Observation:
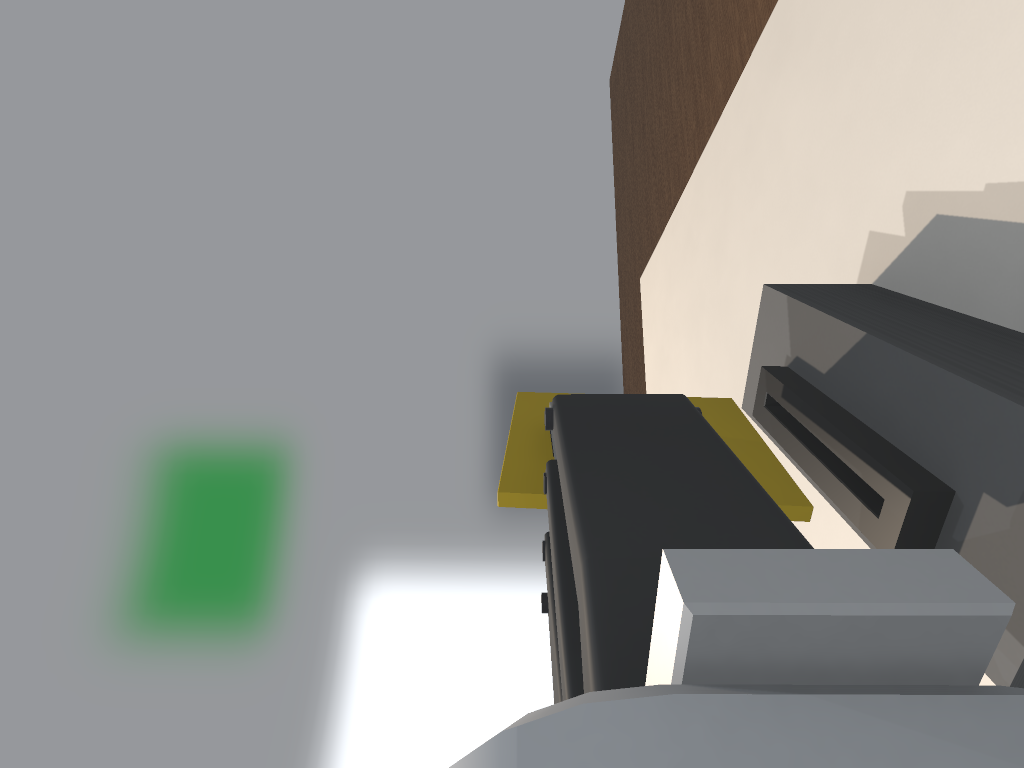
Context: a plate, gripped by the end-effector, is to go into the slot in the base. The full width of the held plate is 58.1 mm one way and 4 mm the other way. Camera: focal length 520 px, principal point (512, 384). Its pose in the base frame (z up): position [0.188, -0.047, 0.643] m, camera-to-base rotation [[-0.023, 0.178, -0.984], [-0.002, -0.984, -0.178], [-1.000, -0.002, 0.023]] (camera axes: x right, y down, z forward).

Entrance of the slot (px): (811, 443)
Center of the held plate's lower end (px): (764, 448)
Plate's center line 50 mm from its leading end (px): (576, 441)
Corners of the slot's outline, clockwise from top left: (766, 392), (883, 499), (878, 517), (764, 405)
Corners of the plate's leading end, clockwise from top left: (732, 398), (814, 506), (810, 522), (730, 409)
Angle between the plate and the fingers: 94°
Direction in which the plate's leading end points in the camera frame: [1.00, 0.03, -0.08]

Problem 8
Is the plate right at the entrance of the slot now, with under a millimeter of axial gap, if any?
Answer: No
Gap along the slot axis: 13.4 mm
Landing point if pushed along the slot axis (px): (814, 448)
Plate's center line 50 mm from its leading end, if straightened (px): (577, 447)

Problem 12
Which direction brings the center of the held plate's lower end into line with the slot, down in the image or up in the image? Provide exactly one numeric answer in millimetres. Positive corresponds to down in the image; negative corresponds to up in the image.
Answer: -1.4

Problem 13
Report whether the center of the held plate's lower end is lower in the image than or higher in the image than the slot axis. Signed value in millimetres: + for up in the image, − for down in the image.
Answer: -1.4

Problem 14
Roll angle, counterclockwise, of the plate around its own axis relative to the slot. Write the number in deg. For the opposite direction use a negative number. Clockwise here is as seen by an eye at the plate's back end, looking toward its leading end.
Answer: 0

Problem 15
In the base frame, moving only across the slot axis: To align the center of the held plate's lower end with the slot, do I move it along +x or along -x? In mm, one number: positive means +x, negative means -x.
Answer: -1.6

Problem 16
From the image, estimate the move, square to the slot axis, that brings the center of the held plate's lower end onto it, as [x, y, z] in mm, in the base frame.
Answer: [-1.6, 1.0, 0.0]

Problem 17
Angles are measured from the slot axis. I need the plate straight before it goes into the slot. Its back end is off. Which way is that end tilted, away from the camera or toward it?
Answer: Away from the camera.

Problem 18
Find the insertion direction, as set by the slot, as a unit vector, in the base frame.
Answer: [0.00, 0.00, -1.00]

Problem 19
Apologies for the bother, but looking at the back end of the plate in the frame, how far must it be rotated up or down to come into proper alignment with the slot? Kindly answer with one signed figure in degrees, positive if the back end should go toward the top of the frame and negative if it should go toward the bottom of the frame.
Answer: -2°

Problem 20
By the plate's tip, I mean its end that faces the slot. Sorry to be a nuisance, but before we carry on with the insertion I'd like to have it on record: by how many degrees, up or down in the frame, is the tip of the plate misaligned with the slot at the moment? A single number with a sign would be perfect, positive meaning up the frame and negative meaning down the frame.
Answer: -2°

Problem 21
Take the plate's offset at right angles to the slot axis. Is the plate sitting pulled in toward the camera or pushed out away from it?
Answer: Pulled in toward the camera, 1.2 mm.

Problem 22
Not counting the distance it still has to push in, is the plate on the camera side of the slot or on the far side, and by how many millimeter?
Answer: On the camera side, 1.2 mm.
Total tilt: 4°
